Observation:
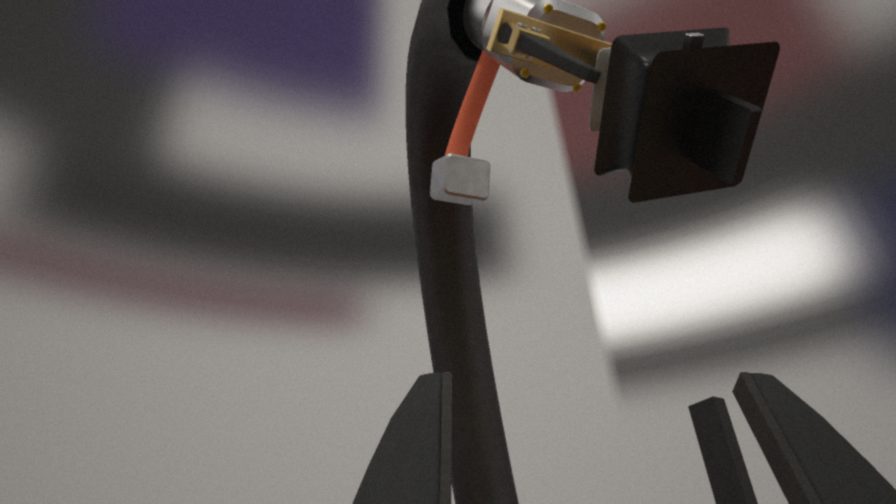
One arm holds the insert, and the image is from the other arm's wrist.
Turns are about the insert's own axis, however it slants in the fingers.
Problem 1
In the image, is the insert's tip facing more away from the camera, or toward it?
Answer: Toward

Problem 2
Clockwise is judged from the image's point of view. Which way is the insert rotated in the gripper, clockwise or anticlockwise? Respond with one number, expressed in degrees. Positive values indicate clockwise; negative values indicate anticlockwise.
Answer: -18

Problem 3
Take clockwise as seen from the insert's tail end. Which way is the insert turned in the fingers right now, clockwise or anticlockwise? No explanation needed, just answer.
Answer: Clockwise

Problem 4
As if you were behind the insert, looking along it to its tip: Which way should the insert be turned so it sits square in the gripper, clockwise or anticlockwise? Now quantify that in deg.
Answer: 18 degrees anticlockwise

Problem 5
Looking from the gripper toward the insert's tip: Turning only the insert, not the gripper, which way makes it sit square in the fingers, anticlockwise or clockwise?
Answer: Anticlockwise
